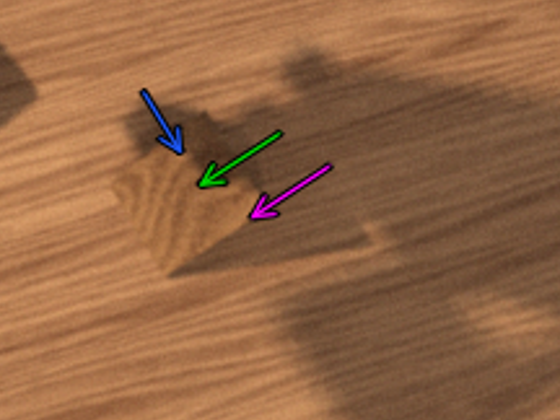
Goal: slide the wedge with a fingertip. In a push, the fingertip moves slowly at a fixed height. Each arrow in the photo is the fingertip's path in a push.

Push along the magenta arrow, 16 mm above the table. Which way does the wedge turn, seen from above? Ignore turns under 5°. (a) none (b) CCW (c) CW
c
